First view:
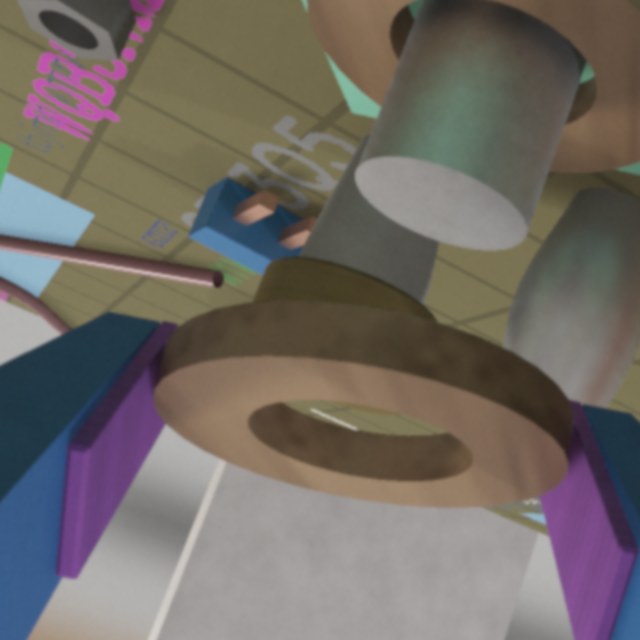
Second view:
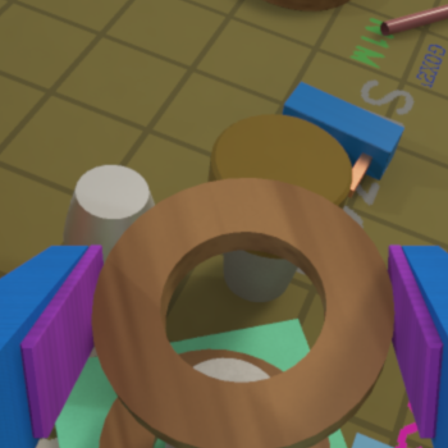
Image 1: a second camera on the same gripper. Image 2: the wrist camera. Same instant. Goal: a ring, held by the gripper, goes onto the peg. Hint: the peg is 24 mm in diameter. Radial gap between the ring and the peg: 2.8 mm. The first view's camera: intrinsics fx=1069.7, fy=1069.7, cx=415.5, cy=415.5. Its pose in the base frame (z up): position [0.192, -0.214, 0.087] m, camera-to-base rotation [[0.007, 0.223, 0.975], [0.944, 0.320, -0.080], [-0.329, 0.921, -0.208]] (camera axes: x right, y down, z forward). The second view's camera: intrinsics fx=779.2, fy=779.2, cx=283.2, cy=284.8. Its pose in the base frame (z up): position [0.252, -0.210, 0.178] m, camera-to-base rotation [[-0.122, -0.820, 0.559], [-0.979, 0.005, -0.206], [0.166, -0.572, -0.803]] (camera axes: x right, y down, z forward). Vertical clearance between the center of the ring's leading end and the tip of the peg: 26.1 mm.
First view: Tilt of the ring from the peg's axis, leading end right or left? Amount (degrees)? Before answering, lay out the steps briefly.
Leading end at (369, 395)
10 mm back along its center line: (356, 466)
If it were straight, that would be at (343, 465)
The difference has a component of 12.3 px right
At about 7.74 px/mm, that's 12.3 / 7.74 = 1.6 mm
Its tail end leans asin(1.6 / 10) = 9° that way, so its leading end points left
Answer: 9 deg left
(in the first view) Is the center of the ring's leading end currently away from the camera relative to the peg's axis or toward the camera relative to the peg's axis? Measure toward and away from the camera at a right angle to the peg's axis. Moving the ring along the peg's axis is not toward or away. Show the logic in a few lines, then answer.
The first view: leading end at (369, 395), peg at (440, 206)
The second view: leading end at (245, 319), peg at (227, 408)
Let g be the gap along the axis, d the offset away from the first view's camera, and s the offset to the right in the first view
s ≈ -0.2 mm
In the first view it looks 26.1 mm out along the axis: 0.92 g + 0.39 d = 26.1
In the second view it looks 16.5 mm out along the axis: 0.45 g + 0.88 d - 0.15 s = 16.5
Solving: g = 26.1 mm, d = 5.4 mm
Answer: Away
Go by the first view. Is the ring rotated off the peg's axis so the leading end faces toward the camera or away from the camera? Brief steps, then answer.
If it were straight, the ring would be seen about 78° from end-on
It's seen about 69° from end-on
Its tail end leans 78 - 69 = 9° toward the camera, so its leading end points away from the camera
Answer: Away
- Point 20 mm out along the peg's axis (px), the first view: (389, 343)
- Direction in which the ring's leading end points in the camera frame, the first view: [0.15, -0.93, 0.34]
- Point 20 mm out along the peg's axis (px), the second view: (239, 360)
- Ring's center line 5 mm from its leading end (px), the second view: (243, 308)
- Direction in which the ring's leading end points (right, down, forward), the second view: [0.00, 0.45, 0.89]
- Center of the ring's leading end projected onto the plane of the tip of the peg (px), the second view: (229, 385)
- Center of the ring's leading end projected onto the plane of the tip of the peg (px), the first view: (433, 220)
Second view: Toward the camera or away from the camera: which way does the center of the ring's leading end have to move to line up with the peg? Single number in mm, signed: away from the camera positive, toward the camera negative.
-5.4
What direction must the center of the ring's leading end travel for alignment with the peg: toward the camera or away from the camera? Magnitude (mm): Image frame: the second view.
5.4 mm toward
